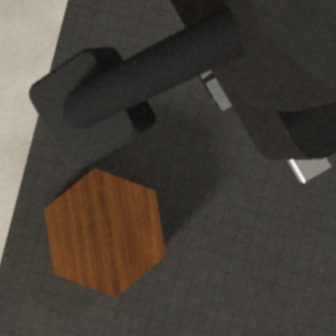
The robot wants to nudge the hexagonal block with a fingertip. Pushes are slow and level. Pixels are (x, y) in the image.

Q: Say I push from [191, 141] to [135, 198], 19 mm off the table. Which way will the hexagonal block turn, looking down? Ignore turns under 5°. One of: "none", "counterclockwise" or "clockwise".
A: none
